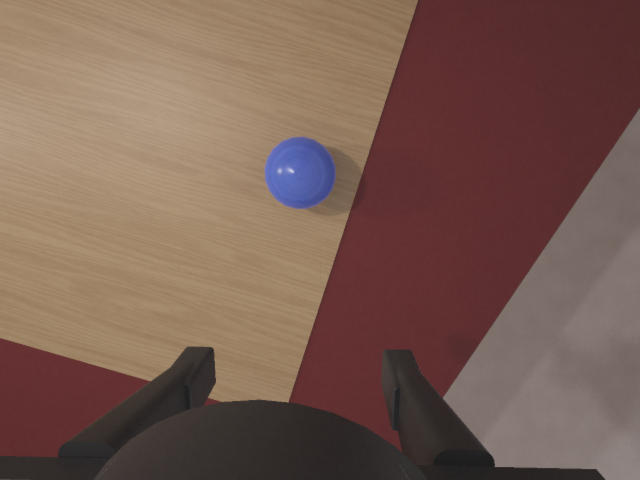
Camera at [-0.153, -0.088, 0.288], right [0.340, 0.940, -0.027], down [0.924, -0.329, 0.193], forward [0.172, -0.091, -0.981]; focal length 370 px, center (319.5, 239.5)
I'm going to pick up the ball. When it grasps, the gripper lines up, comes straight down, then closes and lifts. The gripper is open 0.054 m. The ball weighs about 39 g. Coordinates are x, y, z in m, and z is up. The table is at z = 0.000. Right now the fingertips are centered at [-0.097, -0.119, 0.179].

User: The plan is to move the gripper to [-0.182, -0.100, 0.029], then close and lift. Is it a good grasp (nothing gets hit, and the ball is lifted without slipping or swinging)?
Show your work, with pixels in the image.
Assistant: Open fingertips: [258, 132] and [338, 131]
Their height above the table: 0.029 m
Way in: clear.
The fingers overlap it by 0.006 m from their tips.
They only catch its edge, so the first finger pushes it aside.
Answer: No

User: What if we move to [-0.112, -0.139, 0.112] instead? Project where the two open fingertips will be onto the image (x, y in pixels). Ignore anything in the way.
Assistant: [207, 279] and [315, 280]

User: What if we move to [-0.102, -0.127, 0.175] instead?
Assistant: [188, 352] and [350, 354]

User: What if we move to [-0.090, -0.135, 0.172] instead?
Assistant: [186, 384] and [341, 387]
